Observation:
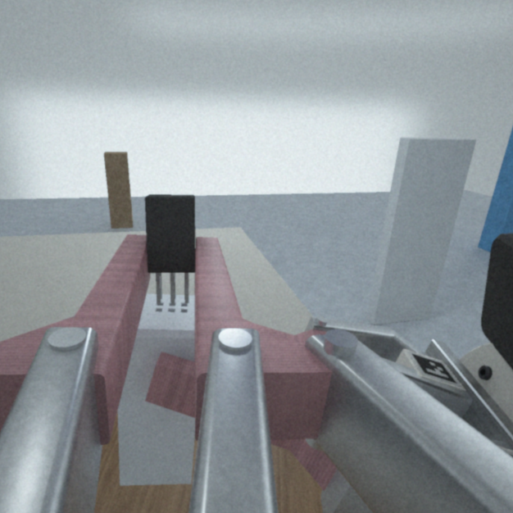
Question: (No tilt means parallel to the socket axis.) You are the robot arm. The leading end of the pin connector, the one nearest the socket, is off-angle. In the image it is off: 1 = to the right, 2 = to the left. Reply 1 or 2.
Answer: 1
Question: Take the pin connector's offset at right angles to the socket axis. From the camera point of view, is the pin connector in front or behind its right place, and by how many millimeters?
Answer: In front, 9.3 mm
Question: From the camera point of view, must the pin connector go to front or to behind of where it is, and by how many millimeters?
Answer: To behind, 9.3 mm
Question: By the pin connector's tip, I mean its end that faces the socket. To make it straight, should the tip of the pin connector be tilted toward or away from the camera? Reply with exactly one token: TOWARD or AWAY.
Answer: AWAY
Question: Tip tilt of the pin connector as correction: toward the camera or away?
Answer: As correction, the tip should be tilted 8° away from the camera.
